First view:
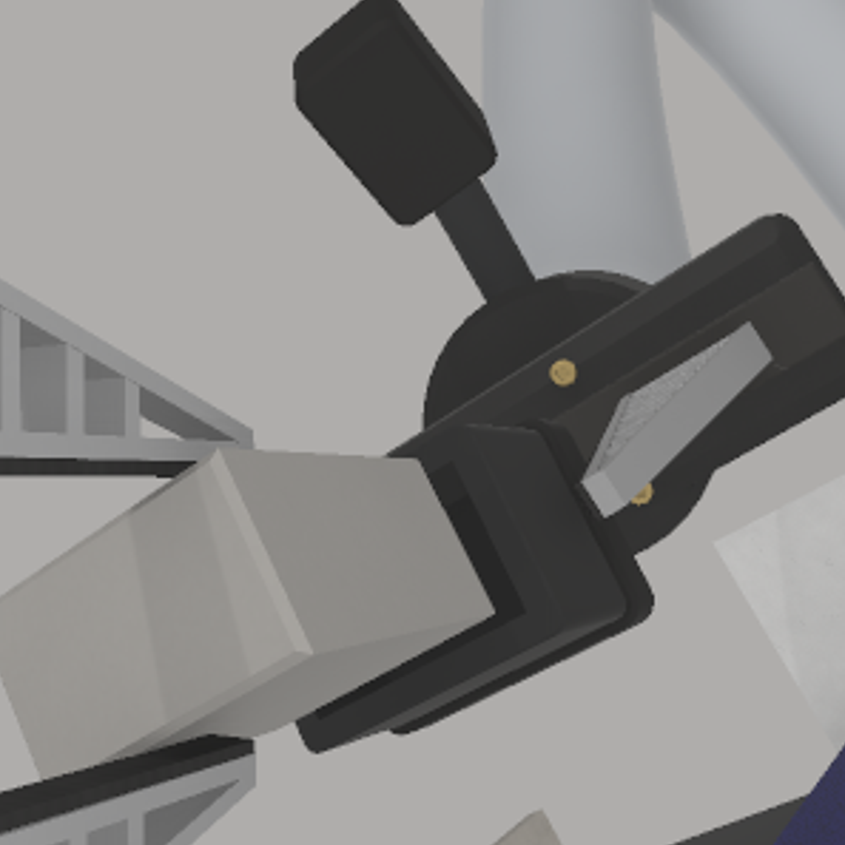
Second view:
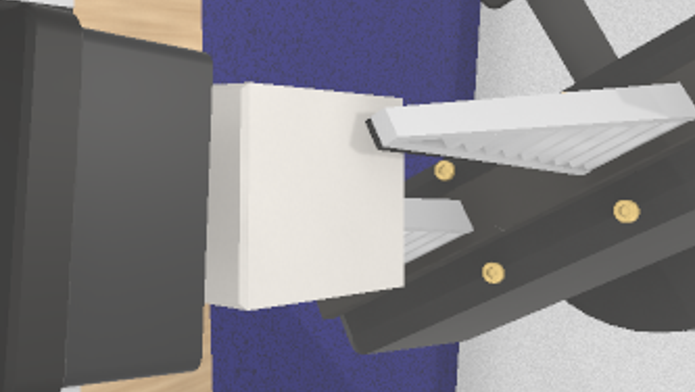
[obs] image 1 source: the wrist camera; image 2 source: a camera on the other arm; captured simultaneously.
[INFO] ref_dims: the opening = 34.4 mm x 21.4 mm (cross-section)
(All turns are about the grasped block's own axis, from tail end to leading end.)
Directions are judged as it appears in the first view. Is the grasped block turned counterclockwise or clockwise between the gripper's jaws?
Counterclockwise
